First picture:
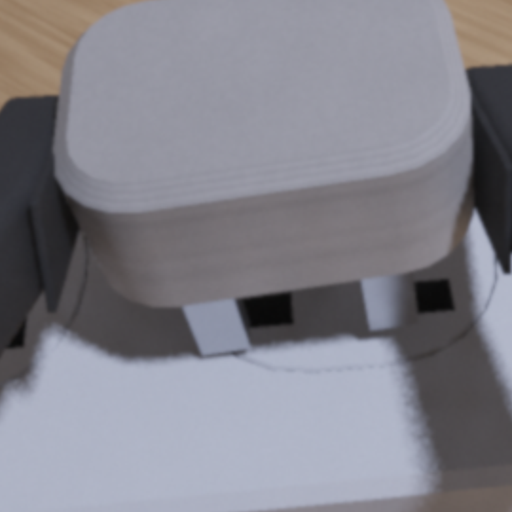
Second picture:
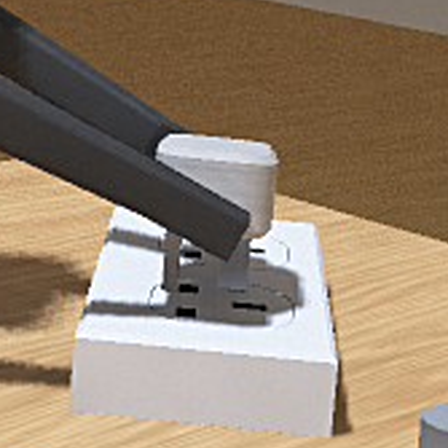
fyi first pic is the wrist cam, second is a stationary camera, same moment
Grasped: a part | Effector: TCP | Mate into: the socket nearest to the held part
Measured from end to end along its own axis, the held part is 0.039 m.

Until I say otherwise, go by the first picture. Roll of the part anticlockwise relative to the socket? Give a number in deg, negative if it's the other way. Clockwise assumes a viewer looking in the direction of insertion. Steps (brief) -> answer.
Across its lower end, its midline runs from (202, 284) to (406, 253)
Matched to the socket, that would run from (202, 284) to (406, 253)
So it's rolled about 0°
So: 0
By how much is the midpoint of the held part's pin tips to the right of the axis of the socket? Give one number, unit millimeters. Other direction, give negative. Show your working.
Lower end at (304, 269), socket at (338, 247)
Gap along the axis ≈ 2.6 mm
Pushed straight in, it lands at (305, 280)
Its miss has a component of 34.4 px to the left
Scale that way ≈ 7.11 px/mm
Offset = 34.4 / 7.11 = 4.8 mm
So: -4.8
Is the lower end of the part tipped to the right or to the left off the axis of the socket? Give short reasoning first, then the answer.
Lower end at (304, 269)
30 mm back along its center line: (268, 122)
If it were straight, that would be at (297, 120)
The difference has a component of 29.5 px to the left
At about 8.59 px/mm, that's 29.5 / 8.59 = 3.4 mm
Its back end leans asin(3.4 / 30) = 7° that way, so its lower end points to the right
So: Right
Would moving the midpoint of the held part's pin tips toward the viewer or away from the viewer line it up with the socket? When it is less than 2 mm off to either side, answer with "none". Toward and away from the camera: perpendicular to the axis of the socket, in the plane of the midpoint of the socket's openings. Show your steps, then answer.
The first picture: lower end at (304, 269), socket at (338, 247)
The second picture: lower end at (204, 286), socket at (222, 303)
Let g be the gap along the axis, d the offset away from the first picture's camera, and s the offset to the right in the first picture
s ≈ -4.8 mm
In the first picture it looks -3.0 mm out along the axis: 0.59 g + 0.81 d + 0.02 s = -3.0
In the second picture it looks 4.0 mm out along the axis: 0.96 g - 0.01 d - 0.29 s = 4.0
Solving: g = 2.7 mm, d = -5.5 mm
So: Away
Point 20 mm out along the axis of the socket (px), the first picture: (338, 155)
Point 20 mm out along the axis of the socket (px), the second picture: (228, 231)
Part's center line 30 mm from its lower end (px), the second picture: (215, 177)
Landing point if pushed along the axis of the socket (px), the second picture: (203, 296)
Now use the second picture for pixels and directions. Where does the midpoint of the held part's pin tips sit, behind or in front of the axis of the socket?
Behind
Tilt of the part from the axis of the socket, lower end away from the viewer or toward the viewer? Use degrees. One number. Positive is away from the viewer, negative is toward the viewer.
-7
